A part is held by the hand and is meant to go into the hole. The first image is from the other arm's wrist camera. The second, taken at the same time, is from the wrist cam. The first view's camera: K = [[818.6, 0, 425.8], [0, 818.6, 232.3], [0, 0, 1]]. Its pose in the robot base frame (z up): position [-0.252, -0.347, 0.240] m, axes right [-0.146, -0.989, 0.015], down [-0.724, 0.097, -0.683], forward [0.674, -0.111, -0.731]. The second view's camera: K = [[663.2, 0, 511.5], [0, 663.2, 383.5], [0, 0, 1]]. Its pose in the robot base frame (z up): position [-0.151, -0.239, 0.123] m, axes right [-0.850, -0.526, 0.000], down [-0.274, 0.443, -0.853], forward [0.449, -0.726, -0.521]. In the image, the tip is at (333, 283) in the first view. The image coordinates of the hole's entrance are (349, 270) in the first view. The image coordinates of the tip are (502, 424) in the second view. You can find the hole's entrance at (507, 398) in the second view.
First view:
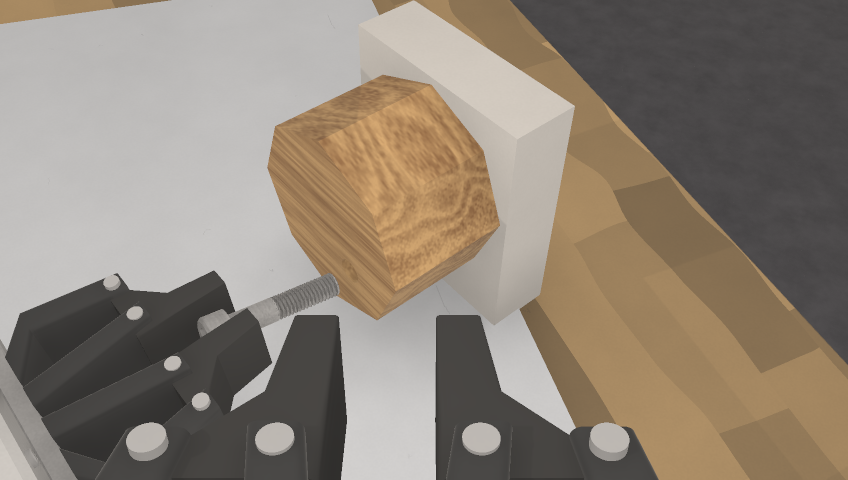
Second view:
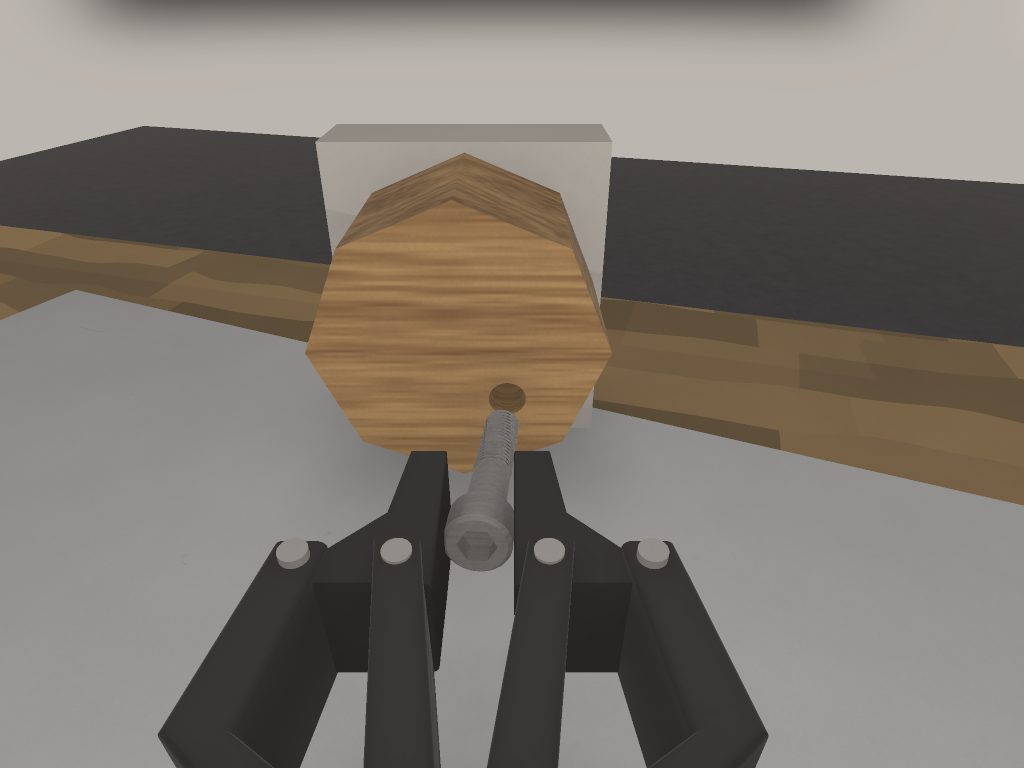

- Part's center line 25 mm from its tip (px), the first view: (263, 313)
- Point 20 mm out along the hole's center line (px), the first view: (298, 302)
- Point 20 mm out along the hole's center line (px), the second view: (506, 450)
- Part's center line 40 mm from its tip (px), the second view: (479, 531)
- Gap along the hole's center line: 5.8 mm
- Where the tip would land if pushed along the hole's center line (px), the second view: (502, 410)
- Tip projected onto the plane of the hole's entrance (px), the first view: (348, 275)
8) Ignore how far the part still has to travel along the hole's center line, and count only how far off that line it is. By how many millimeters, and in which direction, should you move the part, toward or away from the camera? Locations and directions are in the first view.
3.3 mm toward the camera
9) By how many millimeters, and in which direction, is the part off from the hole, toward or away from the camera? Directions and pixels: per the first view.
3.3 mm away from the camera
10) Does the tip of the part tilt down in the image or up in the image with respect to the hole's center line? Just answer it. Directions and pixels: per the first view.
Down
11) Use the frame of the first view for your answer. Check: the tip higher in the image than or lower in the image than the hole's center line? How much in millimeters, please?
Lower, 0.9 mm
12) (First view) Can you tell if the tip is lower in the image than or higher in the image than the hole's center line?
Lower
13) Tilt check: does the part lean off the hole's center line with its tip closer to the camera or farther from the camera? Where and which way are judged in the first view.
Farther
